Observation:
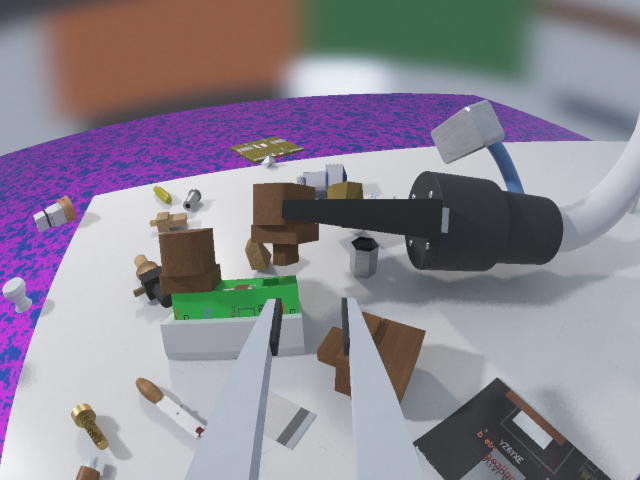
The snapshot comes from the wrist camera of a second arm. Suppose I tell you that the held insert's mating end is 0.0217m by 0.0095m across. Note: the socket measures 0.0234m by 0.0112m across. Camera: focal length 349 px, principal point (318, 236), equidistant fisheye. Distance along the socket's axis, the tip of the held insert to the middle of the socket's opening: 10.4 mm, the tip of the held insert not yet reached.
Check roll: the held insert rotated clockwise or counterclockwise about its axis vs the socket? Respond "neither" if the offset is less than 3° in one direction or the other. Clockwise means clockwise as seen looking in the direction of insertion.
Clockwise
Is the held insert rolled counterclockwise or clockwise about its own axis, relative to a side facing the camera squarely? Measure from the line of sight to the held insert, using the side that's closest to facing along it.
Clockwise
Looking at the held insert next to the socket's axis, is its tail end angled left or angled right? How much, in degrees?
4° right
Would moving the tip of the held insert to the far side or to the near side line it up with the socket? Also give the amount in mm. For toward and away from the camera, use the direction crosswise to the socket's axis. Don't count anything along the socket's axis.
Hard to tell from this view: somewhere between 18.0 mm to the near side and 4.0 mm to the near side. A closer look or another angle would help.
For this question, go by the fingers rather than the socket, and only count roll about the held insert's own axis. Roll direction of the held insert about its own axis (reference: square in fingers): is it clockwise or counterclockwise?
Clockwise
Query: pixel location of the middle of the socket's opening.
(270, 282)
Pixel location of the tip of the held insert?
(286, 263)
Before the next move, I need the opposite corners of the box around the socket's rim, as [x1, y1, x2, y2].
[261, 278, 279, 286]
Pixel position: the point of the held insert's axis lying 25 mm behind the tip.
(285, 228)
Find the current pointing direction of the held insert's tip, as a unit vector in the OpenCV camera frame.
[0.00, 1.00, 0.06]
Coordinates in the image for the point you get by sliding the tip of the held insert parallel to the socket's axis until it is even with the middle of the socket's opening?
(287, 278)
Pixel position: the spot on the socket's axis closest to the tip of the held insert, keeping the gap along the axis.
(269, 267)
